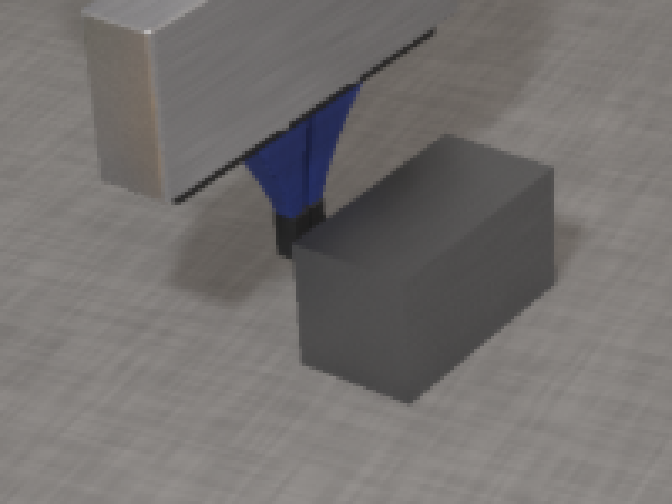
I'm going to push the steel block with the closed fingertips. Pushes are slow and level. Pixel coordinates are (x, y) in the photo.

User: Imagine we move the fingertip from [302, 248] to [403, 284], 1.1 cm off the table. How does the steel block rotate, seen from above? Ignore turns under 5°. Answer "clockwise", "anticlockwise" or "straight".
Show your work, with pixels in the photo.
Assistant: In the photo, it goes mostly right.
The center of mass is at [428, 264]. Projected to the push's height, it's at [429, 291].
The push's line passes through the center of mass.
Pushing right, through the center of mass, slides it with almost no turn.
Answer: straight
